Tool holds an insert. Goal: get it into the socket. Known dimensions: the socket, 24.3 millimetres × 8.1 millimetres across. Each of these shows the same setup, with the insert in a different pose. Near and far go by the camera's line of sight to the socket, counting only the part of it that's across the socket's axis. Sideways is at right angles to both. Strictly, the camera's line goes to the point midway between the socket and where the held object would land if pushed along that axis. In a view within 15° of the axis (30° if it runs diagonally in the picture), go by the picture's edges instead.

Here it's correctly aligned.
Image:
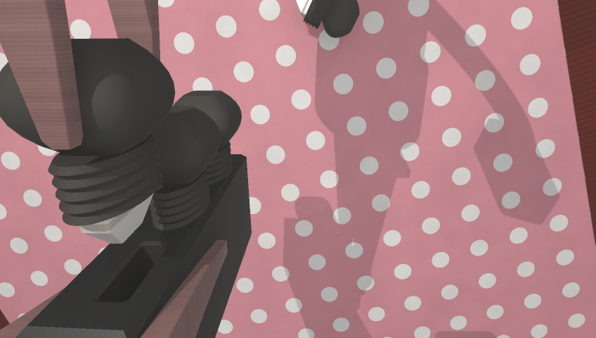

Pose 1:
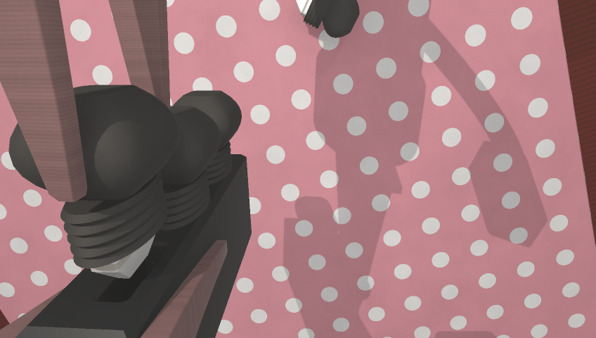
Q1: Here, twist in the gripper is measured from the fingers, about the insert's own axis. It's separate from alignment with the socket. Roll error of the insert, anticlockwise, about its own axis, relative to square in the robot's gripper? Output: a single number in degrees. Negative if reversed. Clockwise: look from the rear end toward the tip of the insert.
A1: 4.8
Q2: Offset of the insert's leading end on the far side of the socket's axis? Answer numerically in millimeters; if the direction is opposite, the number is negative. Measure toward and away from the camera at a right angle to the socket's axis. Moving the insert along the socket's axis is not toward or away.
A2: 0
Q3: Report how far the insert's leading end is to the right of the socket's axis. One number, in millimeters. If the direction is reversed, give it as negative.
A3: 0
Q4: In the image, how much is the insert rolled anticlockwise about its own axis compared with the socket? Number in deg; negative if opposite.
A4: 0.0
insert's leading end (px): (133, 265)
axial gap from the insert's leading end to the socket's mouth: 1 mm

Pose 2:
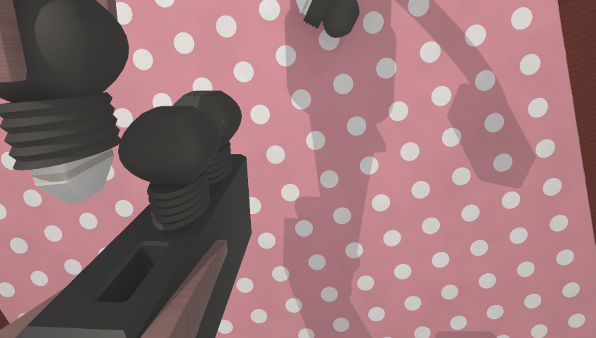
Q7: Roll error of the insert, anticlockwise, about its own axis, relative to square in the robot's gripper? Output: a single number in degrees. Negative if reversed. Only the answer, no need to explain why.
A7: 5.8
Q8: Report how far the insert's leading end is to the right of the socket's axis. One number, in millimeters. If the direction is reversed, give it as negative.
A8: -7
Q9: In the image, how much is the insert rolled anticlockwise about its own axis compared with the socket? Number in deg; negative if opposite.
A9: 8.2
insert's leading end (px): (87, 196)
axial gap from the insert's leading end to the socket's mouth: 23 mm

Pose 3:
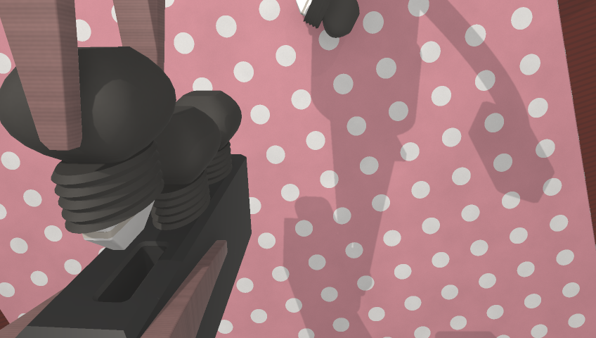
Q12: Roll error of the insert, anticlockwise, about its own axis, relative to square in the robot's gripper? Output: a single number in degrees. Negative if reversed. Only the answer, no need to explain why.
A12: -0.1
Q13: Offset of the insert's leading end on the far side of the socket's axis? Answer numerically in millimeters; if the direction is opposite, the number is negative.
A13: 0
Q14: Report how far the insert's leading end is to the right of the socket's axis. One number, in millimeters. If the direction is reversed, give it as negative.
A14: 0
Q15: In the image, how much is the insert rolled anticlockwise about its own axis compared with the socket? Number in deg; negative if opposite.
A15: 0.0
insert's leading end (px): (129, 238)
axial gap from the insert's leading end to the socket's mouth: 10 mm

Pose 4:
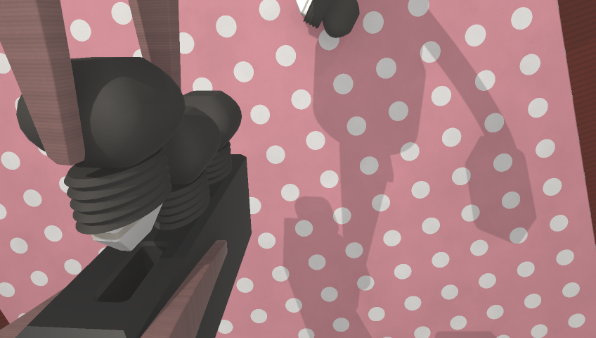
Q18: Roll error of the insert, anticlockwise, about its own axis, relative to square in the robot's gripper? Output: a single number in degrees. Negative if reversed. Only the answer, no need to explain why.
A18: 8.3
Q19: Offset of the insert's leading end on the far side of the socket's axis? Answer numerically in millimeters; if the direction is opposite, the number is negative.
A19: 2
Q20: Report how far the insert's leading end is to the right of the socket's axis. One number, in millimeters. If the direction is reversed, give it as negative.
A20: 2
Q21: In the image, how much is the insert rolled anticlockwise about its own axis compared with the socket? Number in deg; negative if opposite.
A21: -3.0
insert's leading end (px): (136, 239)
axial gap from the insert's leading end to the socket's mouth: 7 mm

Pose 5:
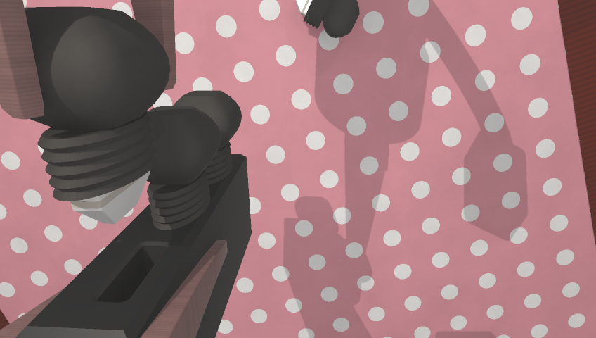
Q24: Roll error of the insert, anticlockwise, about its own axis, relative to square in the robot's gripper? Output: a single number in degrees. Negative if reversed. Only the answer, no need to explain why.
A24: 17.0
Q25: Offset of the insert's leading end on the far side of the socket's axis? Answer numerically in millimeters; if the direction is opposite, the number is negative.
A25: 0
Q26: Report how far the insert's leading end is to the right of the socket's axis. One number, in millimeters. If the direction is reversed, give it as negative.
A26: 0
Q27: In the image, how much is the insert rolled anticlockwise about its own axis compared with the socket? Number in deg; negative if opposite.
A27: -0.7
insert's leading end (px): (121, 213)
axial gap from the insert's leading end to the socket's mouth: 17 mm

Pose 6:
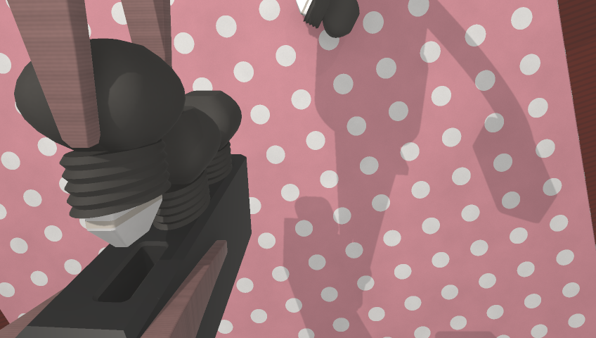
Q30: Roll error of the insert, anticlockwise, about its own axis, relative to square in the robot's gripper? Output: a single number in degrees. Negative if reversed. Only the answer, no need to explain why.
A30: 0.2
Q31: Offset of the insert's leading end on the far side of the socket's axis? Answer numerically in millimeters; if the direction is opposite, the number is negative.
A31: -3
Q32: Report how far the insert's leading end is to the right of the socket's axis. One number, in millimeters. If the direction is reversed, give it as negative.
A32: 1
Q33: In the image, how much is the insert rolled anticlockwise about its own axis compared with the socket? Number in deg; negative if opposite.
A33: -1.2
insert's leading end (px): (133, 238)
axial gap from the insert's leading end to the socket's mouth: 11 mm

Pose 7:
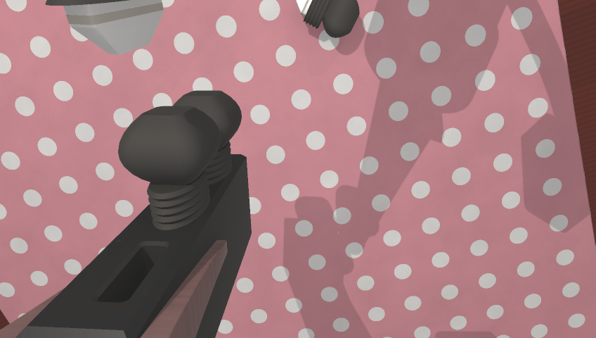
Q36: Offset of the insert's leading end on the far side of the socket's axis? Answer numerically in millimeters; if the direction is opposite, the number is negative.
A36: 7
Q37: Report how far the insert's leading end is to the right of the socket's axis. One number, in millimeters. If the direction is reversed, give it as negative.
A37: 9
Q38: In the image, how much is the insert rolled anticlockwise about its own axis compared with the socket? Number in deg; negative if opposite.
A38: -14.8
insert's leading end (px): (129, 49)
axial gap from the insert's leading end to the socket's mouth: 57 mm
